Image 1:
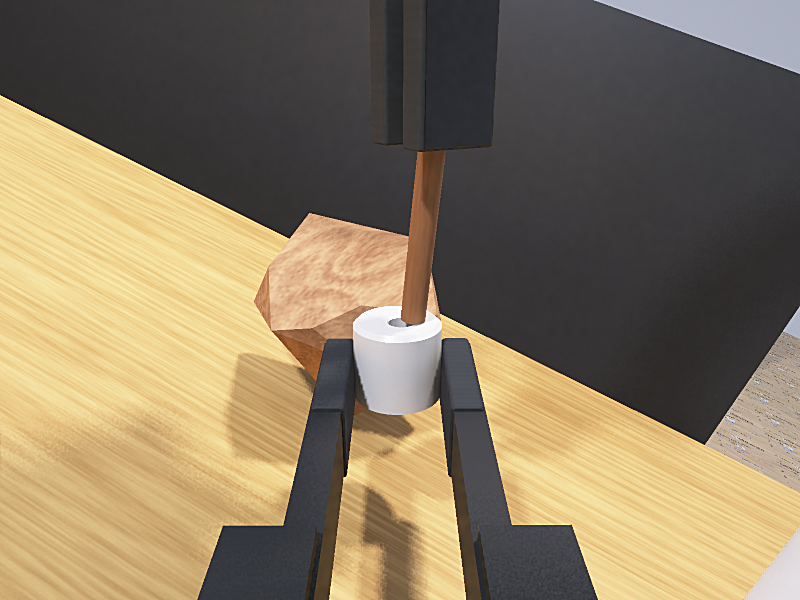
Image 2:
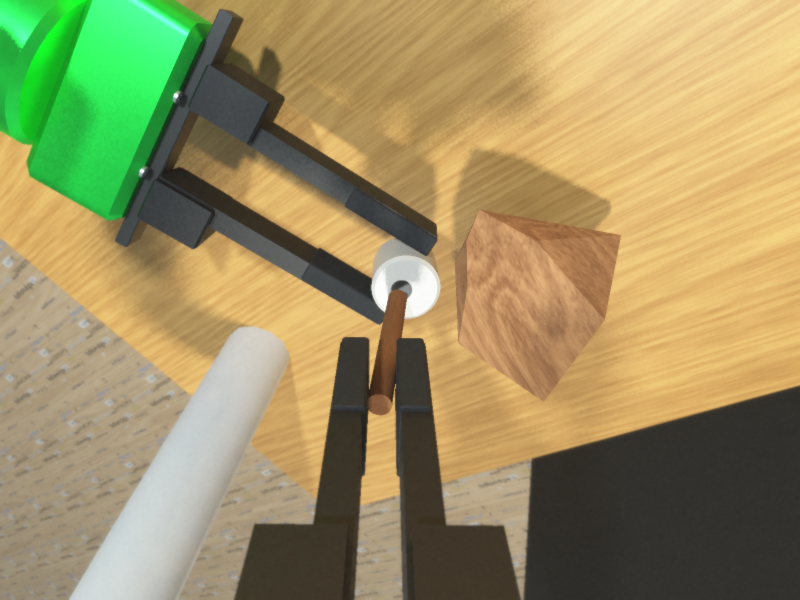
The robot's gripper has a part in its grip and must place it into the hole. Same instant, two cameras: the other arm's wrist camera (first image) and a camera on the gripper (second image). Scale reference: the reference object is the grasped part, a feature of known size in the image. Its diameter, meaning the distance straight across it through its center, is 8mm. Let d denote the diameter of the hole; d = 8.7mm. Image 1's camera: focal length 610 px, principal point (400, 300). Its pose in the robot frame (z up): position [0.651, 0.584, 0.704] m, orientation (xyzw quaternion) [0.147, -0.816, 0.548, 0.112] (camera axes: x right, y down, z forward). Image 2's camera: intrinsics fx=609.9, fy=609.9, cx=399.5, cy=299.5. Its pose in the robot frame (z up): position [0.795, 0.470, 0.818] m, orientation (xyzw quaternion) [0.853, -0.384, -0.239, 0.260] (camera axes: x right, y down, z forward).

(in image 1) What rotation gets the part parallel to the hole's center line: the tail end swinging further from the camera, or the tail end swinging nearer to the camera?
Further
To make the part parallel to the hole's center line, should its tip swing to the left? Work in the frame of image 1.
No
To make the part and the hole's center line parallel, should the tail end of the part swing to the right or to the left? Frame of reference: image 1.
Left
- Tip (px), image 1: (412, 319)
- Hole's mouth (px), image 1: (401, 321)
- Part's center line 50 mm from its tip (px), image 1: (430, 161)
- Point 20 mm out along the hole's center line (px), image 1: (401, 261)
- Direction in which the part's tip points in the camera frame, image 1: [-0.09, 0.92, 0.39]
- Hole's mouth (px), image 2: (401, 290)
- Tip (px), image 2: (397, 298)
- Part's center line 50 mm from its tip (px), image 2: (386, 364)
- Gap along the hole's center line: 0.8 mm
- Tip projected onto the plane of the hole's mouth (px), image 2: (397, 297)
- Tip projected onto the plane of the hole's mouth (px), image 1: (412, 321)
